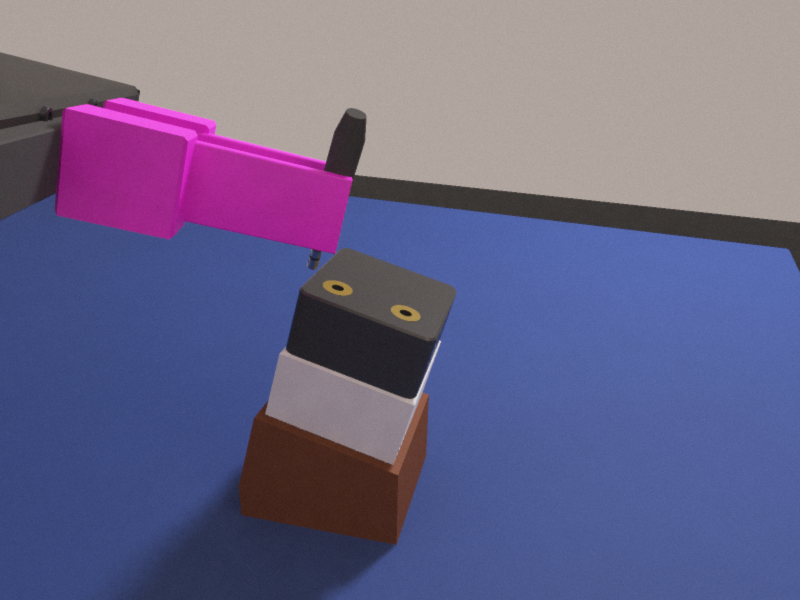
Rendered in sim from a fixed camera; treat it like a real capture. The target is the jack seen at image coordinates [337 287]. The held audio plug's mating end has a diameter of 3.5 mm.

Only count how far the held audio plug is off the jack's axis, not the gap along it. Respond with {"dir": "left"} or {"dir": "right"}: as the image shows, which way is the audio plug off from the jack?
{"dir": "left"}
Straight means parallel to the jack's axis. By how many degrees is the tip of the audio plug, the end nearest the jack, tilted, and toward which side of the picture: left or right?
2° to the left
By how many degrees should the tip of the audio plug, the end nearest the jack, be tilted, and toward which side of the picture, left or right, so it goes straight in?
2° to the right
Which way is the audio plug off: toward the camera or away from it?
Toward the camera, 2.4 mm.
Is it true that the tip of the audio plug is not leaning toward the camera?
Yes
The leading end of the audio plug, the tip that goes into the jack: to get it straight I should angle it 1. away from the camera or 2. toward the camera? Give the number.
2
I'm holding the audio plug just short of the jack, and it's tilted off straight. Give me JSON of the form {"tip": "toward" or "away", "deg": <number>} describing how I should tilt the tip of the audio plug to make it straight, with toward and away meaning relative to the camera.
{"tip": "toward", "deg": 13}
